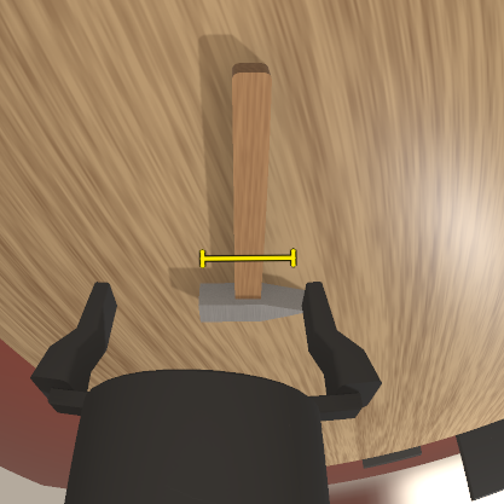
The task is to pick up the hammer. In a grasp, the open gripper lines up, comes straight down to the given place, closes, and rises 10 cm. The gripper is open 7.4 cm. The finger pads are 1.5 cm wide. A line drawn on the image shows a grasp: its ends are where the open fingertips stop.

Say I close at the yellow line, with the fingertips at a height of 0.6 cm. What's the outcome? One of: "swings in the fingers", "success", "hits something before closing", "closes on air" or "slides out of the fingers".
success
